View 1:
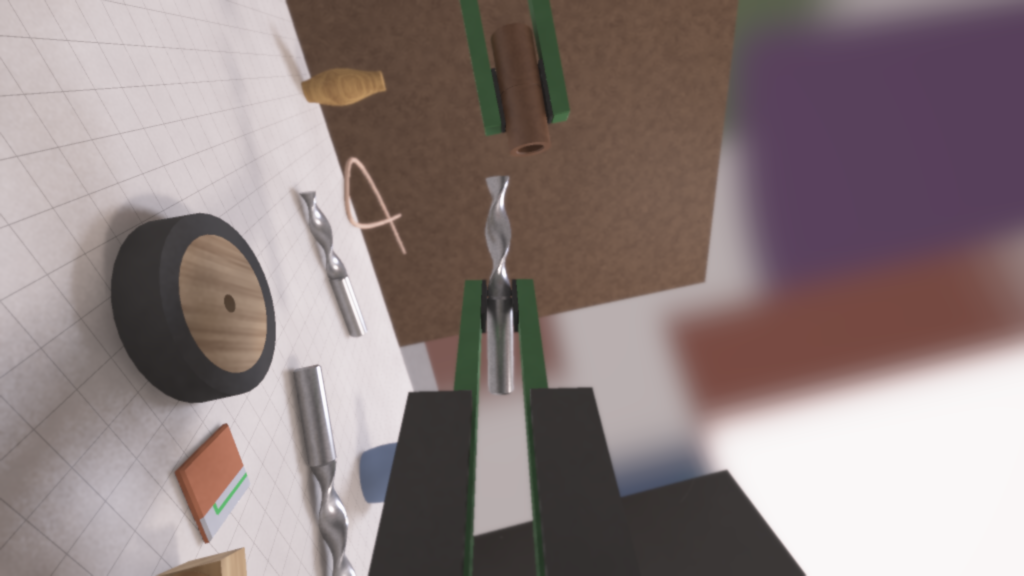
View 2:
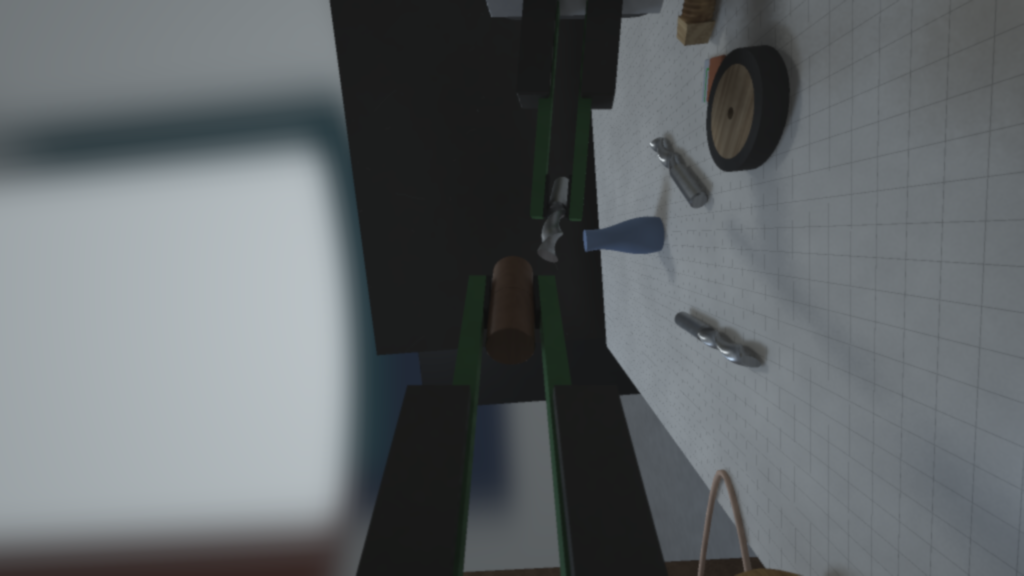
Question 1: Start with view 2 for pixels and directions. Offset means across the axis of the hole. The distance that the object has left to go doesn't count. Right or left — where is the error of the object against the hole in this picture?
Right
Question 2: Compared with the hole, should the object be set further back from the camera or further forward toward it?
Further back
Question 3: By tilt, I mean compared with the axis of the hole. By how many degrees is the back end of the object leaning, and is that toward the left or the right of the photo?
9°, toward the right.
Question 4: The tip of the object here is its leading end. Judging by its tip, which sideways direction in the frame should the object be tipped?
Right
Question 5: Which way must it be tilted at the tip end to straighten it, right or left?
right
